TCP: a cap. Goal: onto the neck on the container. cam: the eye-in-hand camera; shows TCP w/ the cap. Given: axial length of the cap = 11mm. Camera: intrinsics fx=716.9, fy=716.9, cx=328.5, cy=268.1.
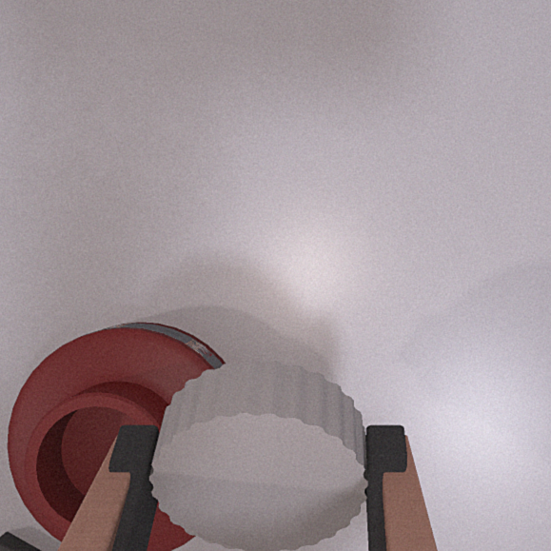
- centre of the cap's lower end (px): (264, 434)
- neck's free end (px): (97, 467)
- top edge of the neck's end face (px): (96, 396)
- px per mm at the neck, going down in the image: 5.1
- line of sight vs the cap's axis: 48 degrees
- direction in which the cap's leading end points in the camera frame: [0.00, -0.58, 0.82]
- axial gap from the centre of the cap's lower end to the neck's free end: 16 mm
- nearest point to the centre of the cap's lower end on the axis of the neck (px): (64, 496)
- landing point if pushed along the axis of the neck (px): (273, 413)
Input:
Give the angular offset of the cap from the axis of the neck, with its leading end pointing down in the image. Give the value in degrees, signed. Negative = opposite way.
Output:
-34
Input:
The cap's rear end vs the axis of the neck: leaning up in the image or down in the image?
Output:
down
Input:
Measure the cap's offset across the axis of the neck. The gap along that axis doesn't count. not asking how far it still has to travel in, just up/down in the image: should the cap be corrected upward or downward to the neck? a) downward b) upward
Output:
a
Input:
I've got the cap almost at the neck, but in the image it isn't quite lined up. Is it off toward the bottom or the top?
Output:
top
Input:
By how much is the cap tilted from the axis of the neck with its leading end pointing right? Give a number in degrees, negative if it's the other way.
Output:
-1
